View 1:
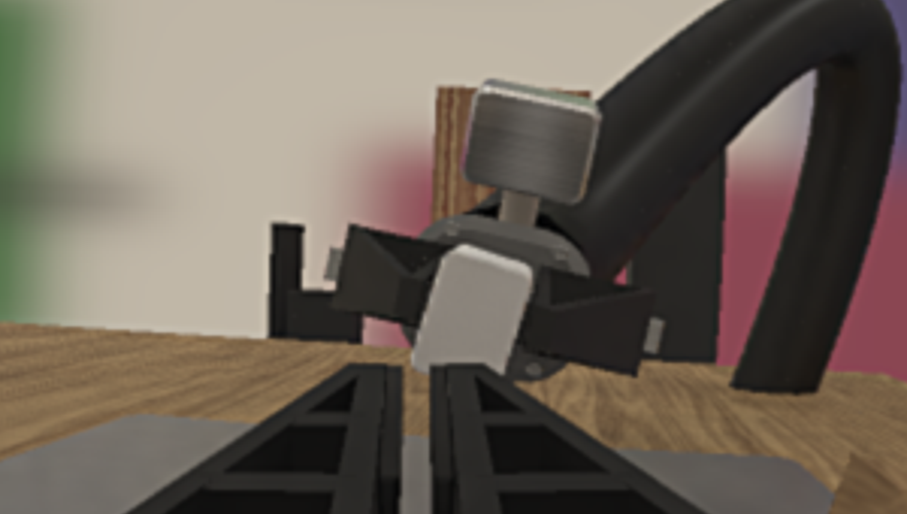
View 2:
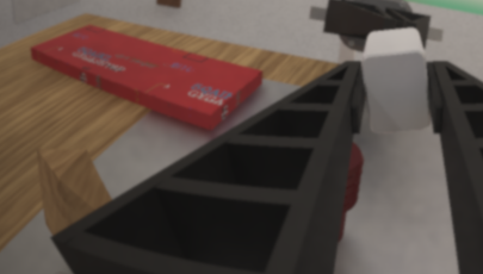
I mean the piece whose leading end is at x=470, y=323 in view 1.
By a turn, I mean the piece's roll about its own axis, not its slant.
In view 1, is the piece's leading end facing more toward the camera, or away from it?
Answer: Toward

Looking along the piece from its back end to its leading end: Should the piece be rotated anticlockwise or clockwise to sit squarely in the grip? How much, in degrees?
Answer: Clockwise, 5.9°
